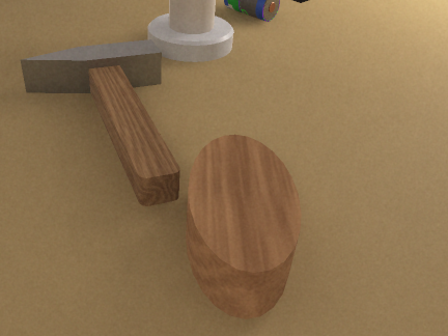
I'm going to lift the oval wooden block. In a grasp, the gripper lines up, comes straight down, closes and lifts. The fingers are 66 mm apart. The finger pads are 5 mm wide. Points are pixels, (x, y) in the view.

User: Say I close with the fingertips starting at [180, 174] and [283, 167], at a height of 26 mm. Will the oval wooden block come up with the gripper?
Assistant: Yes.
